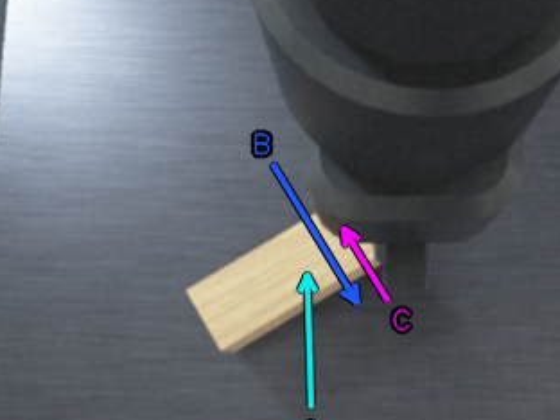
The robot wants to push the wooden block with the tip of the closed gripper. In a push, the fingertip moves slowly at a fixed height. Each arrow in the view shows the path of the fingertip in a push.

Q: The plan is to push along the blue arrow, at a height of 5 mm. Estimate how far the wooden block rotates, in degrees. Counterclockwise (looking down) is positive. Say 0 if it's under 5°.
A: -65
